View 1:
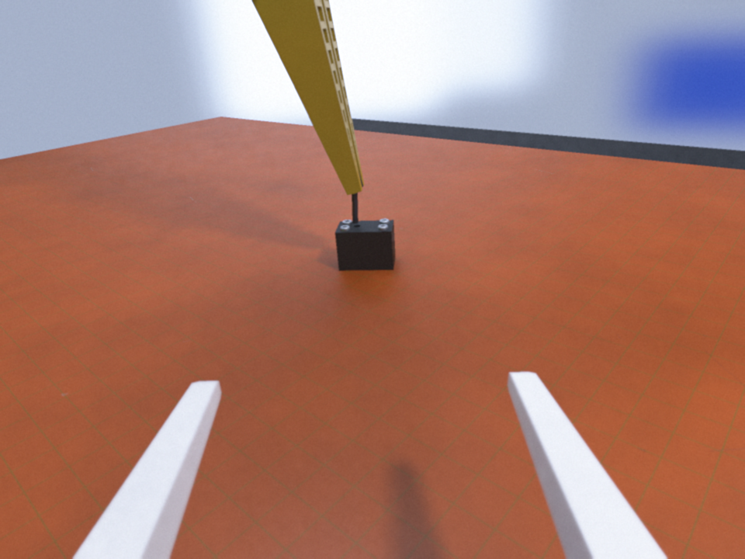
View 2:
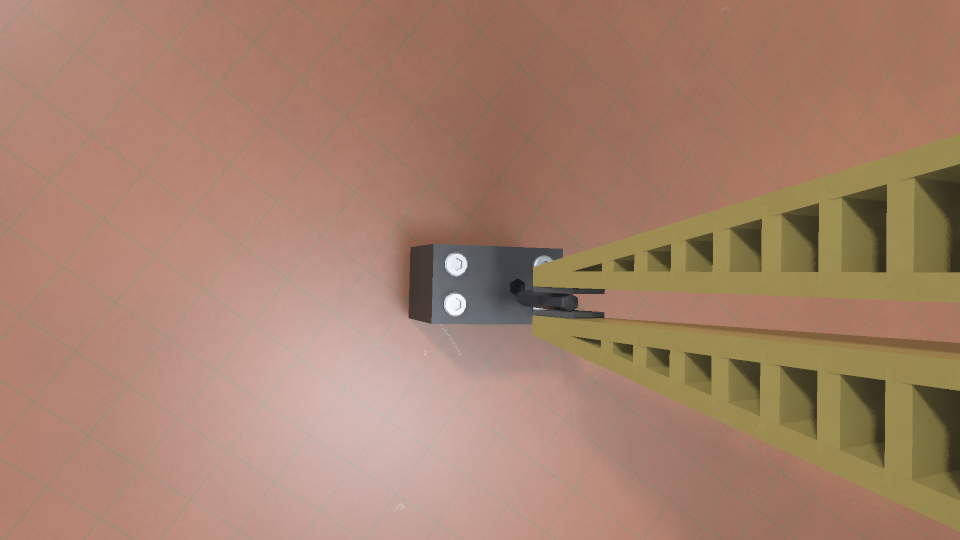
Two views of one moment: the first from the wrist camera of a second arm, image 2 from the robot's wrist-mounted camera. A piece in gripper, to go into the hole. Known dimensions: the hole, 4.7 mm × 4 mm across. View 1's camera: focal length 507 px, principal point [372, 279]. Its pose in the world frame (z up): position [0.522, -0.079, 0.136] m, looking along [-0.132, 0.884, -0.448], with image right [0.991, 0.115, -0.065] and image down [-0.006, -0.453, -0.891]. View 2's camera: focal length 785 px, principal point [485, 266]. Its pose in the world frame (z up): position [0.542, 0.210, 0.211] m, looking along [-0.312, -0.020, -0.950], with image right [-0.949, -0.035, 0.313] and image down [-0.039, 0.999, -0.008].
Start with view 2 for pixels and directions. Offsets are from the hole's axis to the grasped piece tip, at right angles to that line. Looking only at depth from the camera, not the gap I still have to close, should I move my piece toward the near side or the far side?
Toward the near side.

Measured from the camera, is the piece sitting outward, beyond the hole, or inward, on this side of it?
Outward

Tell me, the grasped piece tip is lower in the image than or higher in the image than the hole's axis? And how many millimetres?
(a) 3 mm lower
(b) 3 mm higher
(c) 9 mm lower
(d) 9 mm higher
a

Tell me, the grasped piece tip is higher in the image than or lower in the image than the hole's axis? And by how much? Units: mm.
3 mm lower

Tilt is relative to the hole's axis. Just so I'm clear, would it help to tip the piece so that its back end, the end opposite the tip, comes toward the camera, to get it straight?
No

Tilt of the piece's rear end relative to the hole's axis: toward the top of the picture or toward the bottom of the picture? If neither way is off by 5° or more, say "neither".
neither

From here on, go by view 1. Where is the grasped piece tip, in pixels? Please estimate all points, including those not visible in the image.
[355, 222]

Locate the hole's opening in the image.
[357, 226]

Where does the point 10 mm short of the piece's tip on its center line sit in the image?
[355, 207]

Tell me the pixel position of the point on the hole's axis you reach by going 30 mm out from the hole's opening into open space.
[353, 178]

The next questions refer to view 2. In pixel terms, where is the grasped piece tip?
[523, 297]

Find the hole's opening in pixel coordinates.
[517, 287]

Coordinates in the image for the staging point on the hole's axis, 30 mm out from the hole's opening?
[566, 289]

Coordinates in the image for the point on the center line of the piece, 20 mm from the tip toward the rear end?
[550, 300]

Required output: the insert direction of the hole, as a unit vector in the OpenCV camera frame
[-0.31, 0.01, 0.95]

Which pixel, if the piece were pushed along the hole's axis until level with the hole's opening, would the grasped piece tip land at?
[522, 297]

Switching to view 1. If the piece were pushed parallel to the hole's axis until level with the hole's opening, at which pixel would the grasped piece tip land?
[355, 224]
